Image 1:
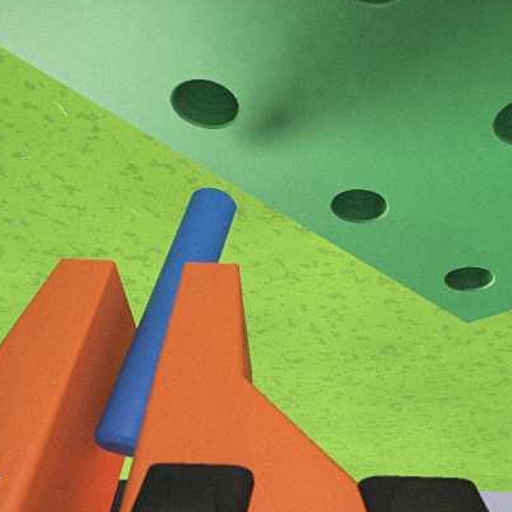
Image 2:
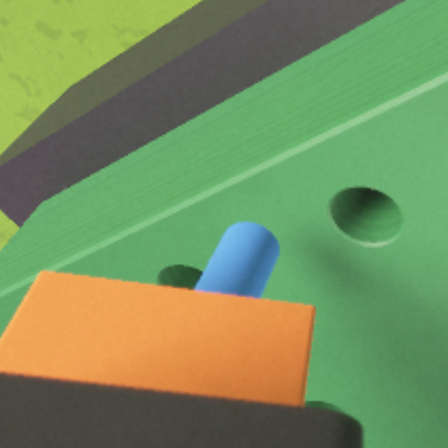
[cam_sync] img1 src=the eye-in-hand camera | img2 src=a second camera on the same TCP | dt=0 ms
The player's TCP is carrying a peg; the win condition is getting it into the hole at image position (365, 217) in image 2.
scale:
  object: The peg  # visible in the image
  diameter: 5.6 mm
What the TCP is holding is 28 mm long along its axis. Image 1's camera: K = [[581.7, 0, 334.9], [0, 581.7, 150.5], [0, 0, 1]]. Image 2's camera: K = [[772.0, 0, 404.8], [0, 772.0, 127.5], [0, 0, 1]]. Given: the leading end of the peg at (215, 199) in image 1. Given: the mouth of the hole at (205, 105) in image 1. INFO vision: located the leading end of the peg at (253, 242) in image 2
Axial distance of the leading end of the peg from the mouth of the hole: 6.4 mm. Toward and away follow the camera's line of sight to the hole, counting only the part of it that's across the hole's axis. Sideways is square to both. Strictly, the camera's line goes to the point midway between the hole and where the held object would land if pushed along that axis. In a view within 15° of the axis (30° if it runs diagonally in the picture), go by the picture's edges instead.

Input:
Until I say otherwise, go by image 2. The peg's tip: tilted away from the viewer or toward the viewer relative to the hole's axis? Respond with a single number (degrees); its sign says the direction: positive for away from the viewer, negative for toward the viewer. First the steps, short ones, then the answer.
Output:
If it were straight, the peg would be seen about 48° from end-on
It's seen about 43° from end-on
Its back end leans 48 - 43 = 5° toward the viewer, so its tip points away from the viewer
Answer: +5
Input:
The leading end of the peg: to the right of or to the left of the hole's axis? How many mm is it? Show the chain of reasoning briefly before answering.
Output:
Tip at (253, 242), hole at (365, 217)
Gap along the axis ≈ 6.4 mm
Pushed straight in, it lands at (274, 199)
Its miss has a component of 91.4 px to the left
Scale that way ≈ 9.81 px/mm
Offset = 91.4 / 9.81 = 9.3 mm
Answer: 9.3 mm left
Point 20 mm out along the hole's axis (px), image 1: (160, 258)
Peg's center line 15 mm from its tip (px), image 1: (172, 314)
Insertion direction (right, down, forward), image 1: [0.07, -0.76, 0.65]
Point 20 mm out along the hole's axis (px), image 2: (310, 381)
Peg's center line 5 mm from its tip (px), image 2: (236, 276)
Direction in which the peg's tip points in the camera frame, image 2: [0.13, -0.50, 0.86]
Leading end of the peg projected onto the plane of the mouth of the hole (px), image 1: (225, 159)
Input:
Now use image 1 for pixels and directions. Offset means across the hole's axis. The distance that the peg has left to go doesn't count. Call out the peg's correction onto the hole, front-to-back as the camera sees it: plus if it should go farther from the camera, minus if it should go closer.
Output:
-8.9 mm
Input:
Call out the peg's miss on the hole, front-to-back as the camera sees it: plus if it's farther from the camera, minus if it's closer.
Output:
+8.9 mm
